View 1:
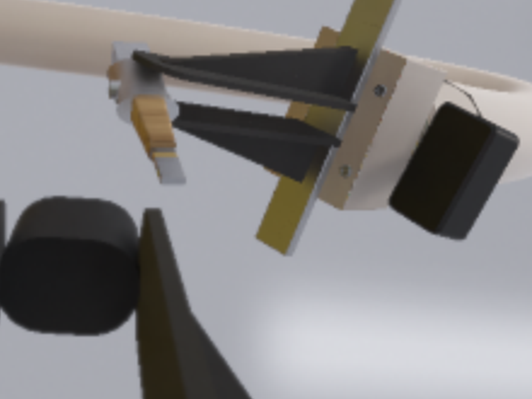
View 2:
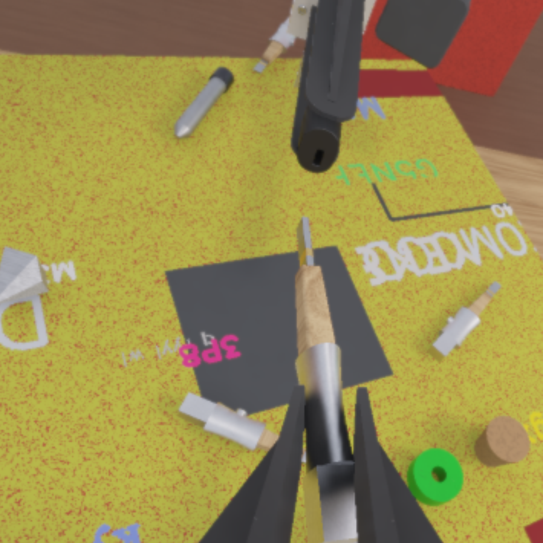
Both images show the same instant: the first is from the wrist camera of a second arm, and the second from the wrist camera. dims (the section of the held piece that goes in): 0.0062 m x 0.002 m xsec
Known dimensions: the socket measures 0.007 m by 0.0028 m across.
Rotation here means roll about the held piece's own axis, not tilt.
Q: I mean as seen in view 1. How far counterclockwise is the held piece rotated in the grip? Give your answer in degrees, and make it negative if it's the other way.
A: 18.2

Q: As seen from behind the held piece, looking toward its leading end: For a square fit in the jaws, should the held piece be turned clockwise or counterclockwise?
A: counterclockwise

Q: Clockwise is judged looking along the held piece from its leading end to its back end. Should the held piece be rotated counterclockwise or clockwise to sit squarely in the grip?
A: clockwise

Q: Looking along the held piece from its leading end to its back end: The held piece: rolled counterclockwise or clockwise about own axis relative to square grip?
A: counterclockwise
